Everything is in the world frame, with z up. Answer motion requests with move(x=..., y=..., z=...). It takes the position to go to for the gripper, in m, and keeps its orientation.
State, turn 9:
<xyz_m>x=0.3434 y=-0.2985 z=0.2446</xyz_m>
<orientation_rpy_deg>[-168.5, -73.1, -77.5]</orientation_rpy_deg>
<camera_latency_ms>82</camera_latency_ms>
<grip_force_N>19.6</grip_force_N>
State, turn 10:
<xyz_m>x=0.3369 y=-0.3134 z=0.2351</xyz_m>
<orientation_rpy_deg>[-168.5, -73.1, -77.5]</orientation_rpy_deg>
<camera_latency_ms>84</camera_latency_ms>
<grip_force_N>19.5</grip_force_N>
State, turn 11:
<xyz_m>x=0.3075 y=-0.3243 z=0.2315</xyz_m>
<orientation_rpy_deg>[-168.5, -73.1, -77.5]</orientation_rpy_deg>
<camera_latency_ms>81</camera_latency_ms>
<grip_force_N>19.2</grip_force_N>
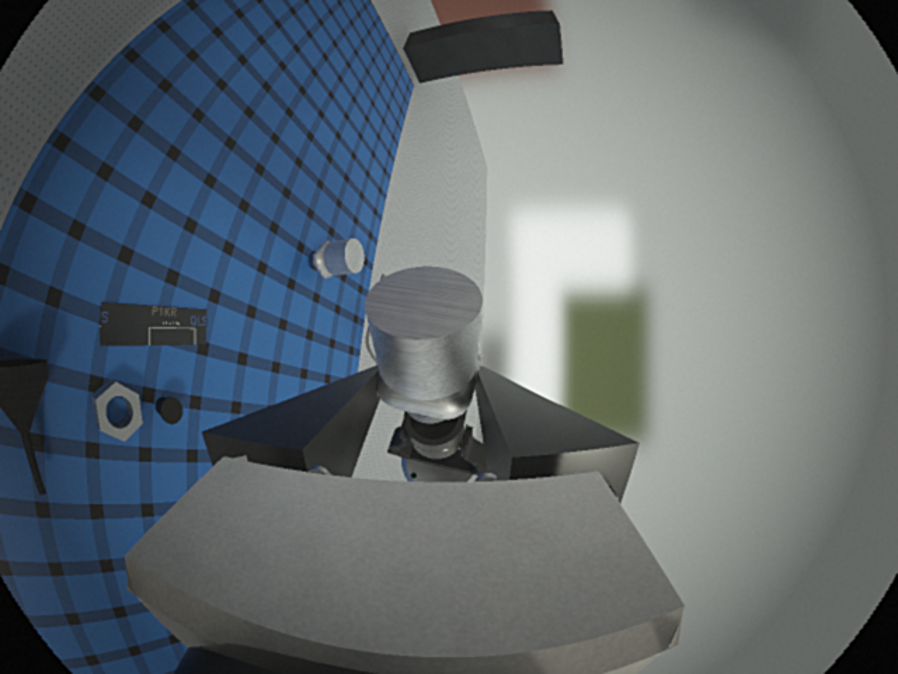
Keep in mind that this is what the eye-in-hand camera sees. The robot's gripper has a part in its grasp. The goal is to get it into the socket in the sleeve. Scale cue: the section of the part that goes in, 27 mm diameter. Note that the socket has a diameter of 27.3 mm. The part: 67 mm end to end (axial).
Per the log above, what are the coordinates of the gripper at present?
x=0.3075 y=-0.3243 z=0.2315

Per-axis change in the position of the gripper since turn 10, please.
x=-0.0294 y=-0.0109 z=-0.0036
